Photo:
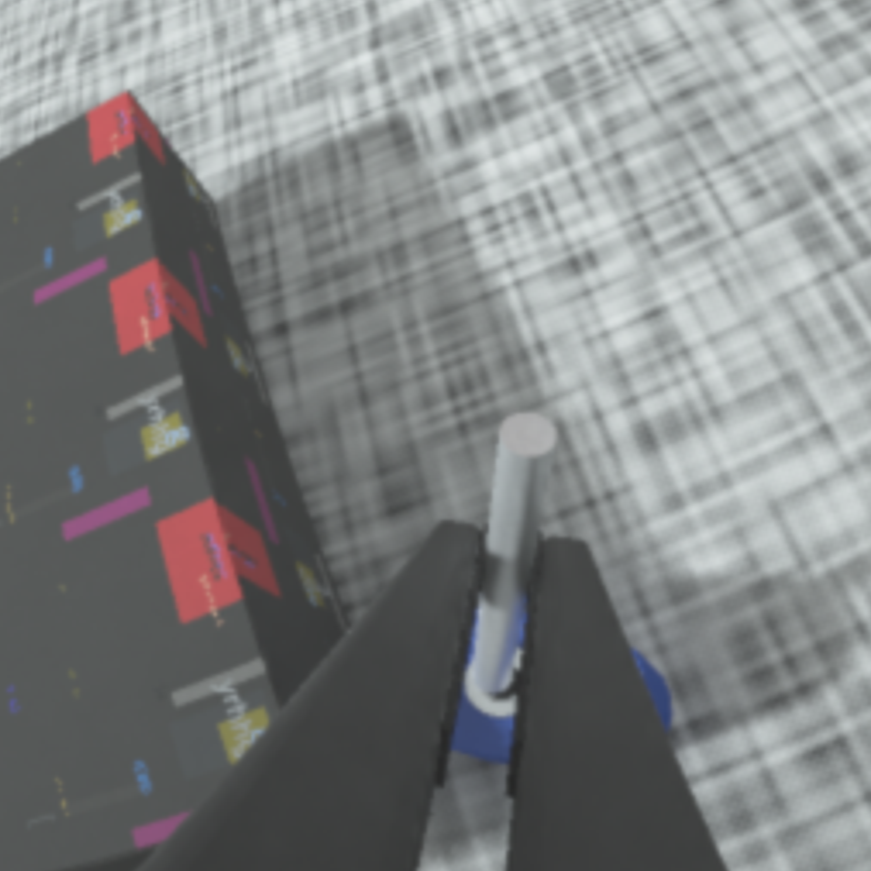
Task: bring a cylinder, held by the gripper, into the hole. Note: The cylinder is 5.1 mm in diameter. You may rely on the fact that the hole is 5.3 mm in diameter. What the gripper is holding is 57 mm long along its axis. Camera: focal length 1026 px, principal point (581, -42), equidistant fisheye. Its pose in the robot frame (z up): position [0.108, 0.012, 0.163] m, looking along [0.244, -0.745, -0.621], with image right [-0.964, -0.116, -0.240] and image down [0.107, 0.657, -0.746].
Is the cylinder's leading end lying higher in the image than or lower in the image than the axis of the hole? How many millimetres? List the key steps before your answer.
Tip at (491, 676), hole at (501, 680)
Gap along the axis ≈ 4.1 mm
Pushed straight in, it lands at (501, 681)
Its miss has a component of 0.7 px down in the image
Scale that way ≈ 6.82 px/mm
Offset = 0.7 / 6.82 = 0.1 mm
=> Lower, 0.1 mm
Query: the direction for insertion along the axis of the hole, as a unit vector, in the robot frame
[0.00, 0.00, -1.00]
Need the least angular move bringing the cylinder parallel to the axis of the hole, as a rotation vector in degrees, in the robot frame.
[-16, 19, 0]
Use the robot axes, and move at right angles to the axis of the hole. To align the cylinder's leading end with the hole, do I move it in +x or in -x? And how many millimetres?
0.0 mm
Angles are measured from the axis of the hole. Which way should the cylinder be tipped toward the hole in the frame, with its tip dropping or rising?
rising
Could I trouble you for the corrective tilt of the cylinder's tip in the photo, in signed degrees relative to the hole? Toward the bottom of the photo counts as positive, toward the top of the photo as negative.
-13°
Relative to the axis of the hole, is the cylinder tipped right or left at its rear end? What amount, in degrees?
Right, 20°
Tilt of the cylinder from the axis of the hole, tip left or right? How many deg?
Left, 20°
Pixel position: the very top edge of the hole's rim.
(502, 662)
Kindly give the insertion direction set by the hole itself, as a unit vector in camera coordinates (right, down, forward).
[0.24, 0.75, 0.62]
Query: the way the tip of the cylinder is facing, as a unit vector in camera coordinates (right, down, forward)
[-0.12, 0.89, 0.44]
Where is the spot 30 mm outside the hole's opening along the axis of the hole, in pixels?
(417, 633)
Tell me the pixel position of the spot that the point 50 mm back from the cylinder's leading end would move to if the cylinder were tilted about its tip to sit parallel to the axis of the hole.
(319, 575)
